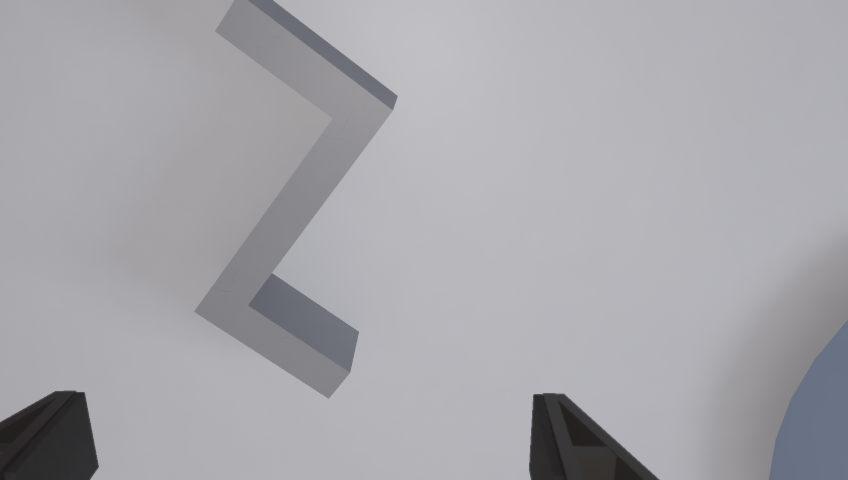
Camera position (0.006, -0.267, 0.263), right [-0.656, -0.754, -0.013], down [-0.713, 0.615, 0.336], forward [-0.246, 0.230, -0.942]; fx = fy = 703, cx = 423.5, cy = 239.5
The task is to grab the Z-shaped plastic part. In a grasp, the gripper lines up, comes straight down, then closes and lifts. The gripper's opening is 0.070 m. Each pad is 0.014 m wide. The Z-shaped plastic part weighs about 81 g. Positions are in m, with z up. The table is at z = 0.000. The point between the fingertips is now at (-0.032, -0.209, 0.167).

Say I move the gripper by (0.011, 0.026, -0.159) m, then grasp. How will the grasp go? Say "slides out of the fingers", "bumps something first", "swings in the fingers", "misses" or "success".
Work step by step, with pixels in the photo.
Open fingertips: (217, 200) and (402, 201)
Their height above the table: 0.008 m
Way in: clear.
The fingers overlap it by 0.025 m from their tips.
Width at the pads: 0.026 m
Once gripped, the pads press on it head-on.
Weight: about 81 g
Center of mass: (297, 202), 0.002 m horizontally from the middle of where it's gripped
The pads can hold that.
Answer: success

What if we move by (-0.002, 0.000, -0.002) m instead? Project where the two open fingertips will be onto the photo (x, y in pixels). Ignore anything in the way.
(107, 432) and (537, 435)

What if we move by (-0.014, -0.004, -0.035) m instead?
(231, 365) and (564, 366)
